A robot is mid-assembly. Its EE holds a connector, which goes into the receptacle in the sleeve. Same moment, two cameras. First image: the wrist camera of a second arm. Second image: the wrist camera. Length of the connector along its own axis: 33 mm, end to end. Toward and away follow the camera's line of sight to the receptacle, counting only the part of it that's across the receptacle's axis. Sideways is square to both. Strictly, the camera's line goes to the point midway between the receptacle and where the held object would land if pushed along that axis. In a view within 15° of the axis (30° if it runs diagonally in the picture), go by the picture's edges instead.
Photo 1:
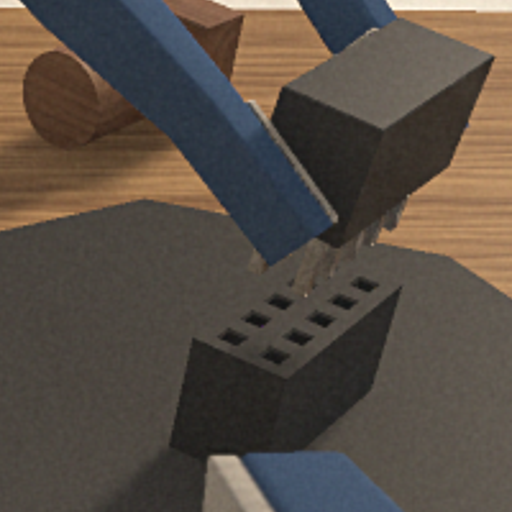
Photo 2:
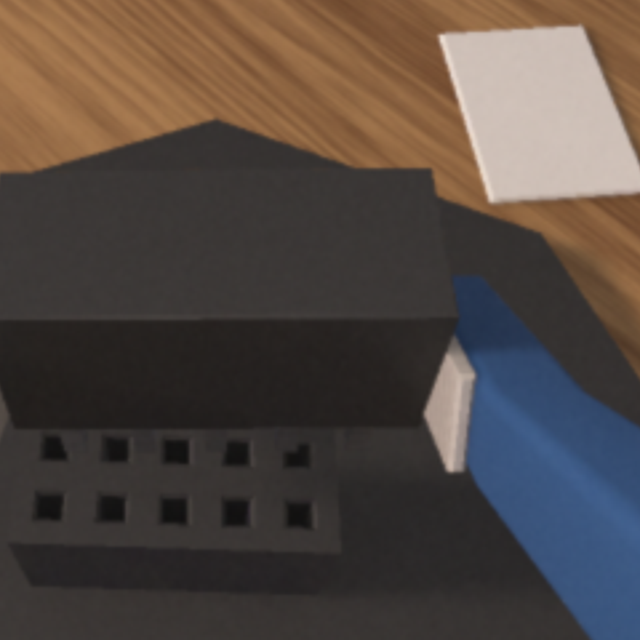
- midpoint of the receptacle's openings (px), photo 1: (300, 310)
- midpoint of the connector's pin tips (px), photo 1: (323, 247)
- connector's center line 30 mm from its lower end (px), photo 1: (386, 84)
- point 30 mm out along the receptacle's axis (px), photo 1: (340, 155)
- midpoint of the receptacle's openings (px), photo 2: (176, 479)
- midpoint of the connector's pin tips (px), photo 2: (215, 411)
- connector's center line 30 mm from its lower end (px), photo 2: (214, 255)
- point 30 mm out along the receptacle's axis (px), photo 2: (176, 382)
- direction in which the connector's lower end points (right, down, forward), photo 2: [0.03, 0.58, 0.82]
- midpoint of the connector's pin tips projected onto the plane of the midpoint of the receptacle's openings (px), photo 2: (211, 458)
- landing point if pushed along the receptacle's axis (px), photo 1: (303, 326)
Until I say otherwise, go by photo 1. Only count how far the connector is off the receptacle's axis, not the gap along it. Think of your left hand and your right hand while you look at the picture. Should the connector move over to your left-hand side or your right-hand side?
It should move over to the left-hand side.
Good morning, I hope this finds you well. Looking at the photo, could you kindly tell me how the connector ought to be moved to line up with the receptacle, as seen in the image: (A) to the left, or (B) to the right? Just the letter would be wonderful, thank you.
A
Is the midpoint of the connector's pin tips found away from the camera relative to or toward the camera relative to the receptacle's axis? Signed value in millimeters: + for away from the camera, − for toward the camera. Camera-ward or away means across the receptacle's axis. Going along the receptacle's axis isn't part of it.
-5.2
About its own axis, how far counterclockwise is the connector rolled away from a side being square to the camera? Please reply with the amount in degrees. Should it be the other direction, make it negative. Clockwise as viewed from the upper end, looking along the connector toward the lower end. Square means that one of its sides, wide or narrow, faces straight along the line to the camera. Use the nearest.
-17
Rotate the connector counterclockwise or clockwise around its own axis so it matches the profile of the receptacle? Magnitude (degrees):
clockwise, 1°
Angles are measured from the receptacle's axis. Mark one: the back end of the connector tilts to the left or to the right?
right
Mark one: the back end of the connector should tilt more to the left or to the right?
left
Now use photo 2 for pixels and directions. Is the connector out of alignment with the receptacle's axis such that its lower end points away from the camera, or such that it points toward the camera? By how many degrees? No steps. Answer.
toward, 5°
